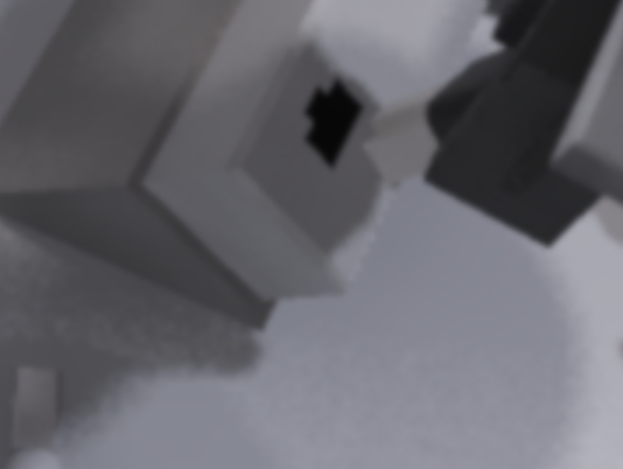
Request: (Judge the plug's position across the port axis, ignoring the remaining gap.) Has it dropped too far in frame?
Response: Yes

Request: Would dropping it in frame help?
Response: No

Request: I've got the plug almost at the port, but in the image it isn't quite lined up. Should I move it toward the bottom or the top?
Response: top

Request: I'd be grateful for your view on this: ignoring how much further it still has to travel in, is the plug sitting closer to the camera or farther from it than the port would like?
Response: closer

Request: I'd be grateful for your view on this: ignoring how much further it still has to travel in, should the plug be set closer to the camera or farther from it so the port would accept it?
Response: farther

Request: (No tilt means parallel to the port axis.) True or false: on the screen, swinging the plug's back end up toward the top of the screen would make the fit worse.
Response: True

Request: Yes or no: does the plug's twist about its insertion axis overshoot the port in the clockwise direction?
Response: Yes

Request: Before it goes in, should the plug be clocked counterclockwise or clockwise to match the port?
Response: counterclockwise

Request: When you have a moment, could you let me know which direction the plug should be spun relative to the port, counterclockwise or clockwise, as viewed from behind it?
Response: Counterclockwise
